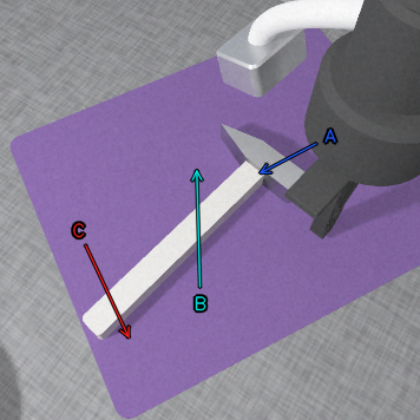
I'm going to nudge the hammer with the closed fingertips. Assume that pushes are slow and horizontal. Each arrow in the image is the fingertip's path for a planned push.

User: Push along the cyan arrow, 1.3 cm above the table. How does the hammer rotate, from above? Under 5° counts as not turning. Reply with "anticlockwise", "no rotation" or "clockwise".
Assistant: clockwise
